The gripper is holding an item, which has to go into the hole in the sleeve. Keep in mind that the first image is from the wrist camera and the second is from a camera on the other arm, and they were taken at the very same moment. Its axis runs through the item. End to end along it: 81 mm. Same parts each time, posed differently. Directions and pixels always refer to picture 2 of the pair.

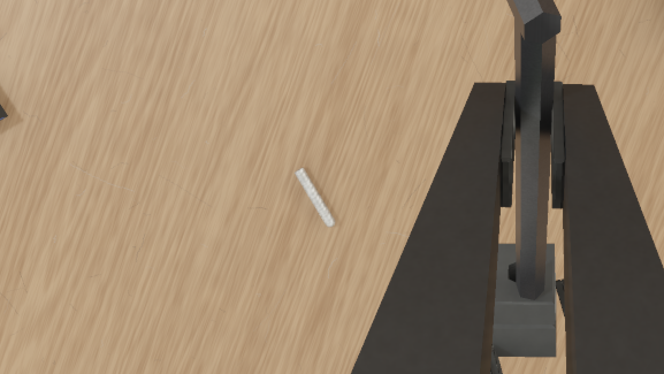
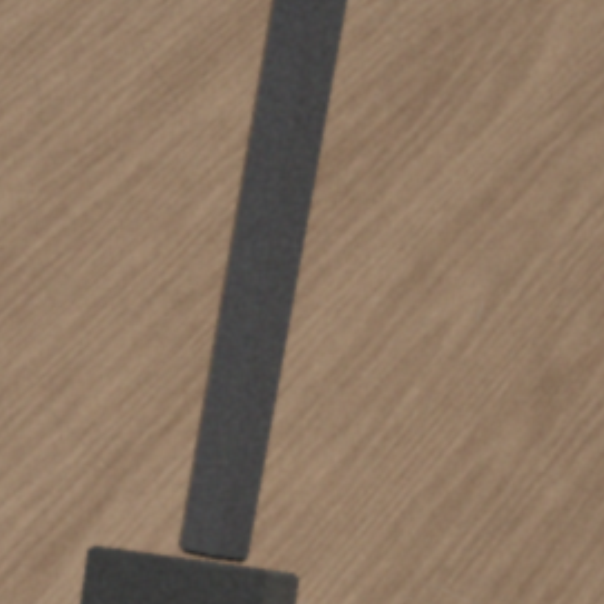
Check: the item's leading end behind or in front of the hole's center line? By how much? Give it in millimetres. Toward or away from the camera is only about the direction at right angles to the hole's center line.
In front, 4.4 mm
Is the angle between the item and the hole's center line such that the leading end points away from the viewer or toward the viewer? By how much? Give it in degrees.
Away, 4.9°
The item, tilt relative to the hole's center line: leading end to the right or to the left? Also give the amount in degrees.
Left, 1.9°
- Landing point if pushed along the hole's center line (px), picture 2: [211, 561]
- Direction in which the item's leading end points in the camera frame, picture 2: [-0.17, 0.98, 0.14]

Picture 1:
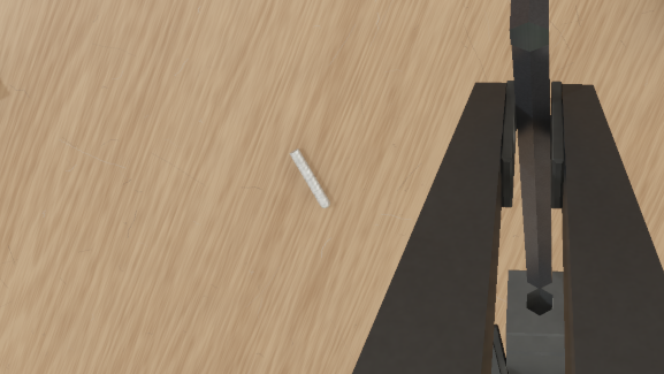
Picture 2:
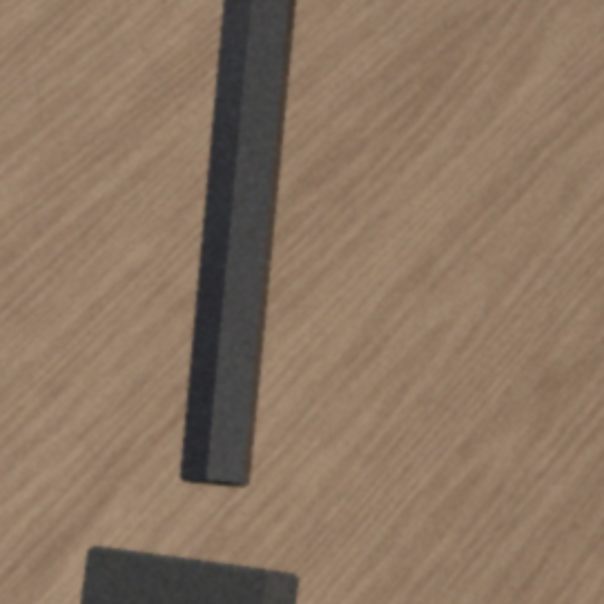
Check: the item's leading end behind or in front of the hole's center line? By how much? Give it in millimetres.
Behind, 2.5 mm
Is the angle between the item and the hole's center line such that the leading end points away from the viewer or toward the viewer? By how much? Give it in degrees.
Away, 2.4°
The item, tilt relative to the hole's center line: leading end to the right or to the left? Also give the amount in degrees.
Right, 2.6°
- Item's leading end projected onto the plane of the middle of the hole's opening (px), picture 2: [203, 560]
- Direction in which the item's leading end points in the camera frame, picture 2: [-0.09, 0.99, 0.09]

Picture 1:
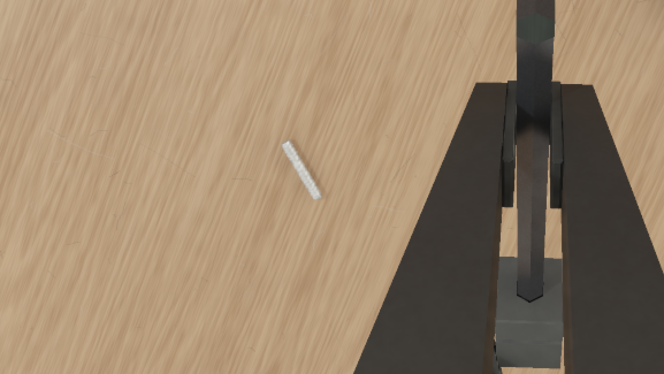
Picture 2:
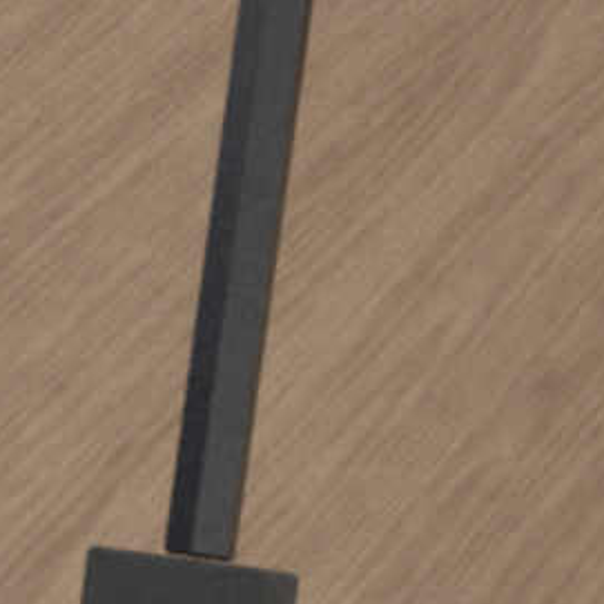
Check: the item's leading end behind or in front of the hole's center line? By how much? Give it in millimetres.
0.0 mm
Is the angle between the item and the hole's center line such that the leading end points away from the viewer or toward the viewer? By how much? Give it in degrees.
0.0°
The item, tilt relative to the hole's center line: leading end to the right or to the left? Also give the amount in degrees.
0.0°
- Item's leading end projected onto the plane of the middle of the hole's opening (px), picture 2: [198, 559]
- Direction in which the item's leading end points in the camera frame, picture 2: [-0.14, 0.99, 0.05]

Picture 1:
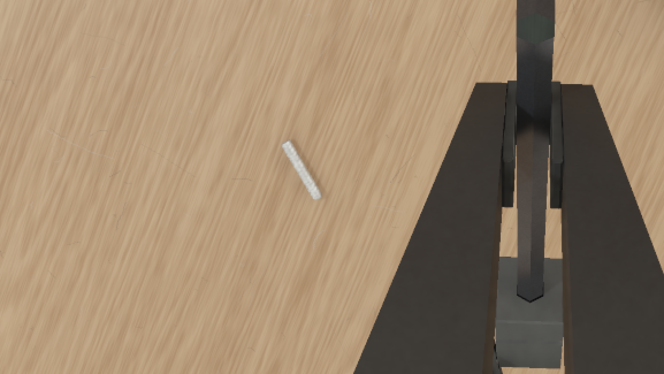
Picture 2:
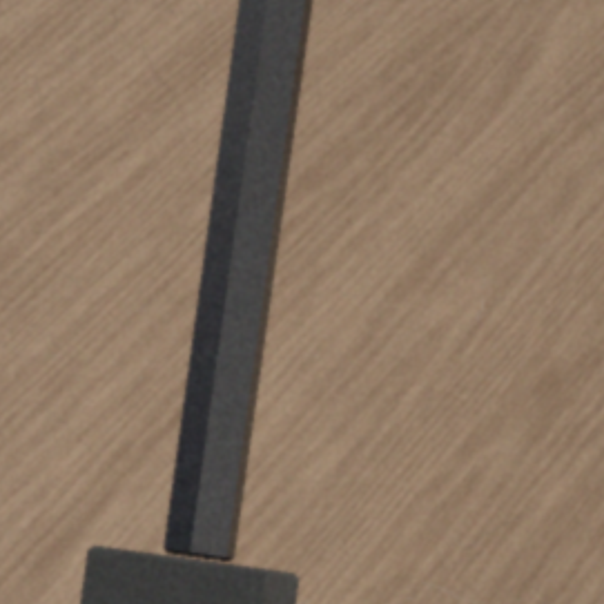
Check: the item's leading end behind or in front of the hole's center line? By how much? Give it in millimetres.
0.0 mm
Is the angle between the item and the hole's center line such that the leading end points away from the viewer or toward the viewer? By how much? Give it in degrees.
0.0°
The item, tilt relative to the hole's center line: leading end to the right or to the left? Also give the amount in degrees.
0.0°
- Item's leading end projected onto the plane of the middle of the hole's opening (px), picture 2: [198, 559]
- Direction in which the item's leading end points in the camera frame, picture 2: [-0.14, 0.99, 0.05]

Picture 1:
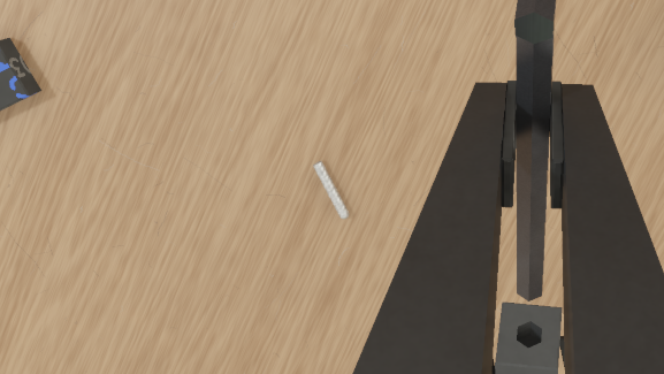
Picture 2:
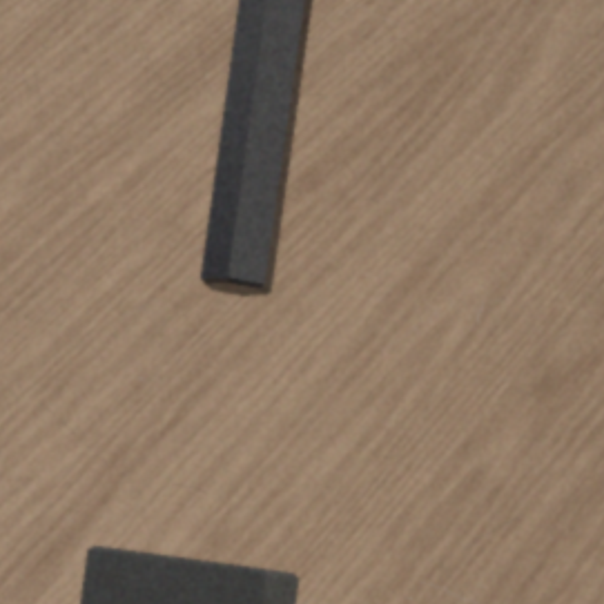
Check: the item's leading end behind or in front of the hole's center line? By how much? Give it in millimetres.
0.0 mm
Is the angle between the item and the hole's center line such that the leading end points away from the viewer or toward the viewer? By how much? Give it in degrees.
Toward, 0.1°
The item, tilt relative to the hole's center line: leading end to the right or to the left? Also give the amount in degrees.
0.0°
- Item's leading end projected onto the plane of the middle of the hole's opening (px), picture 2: [197, 559]
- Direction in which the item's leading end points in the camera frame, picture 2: [-0.14, 0.99, 0.05]
